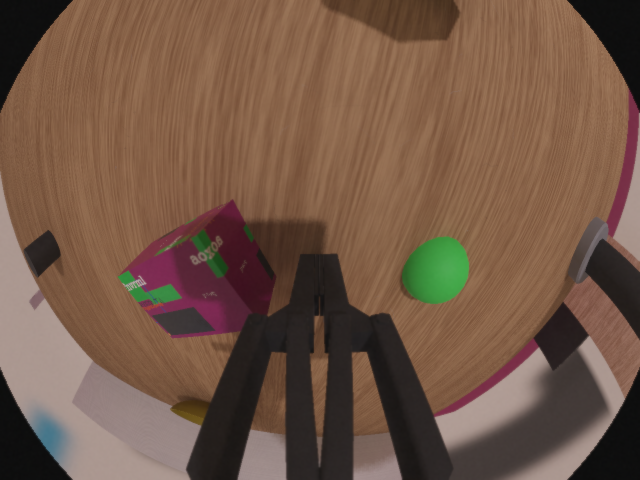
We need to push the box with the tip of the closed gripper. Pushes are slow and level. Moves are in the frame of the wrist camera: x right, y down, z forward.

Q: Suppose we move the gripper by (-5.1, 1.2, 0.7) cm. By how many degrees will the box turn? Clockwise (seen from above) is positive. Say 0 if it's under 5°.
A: 29

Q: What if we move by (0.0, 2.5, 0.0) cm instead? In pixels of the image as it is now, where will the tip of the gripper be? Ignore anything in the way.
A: (319, 309)
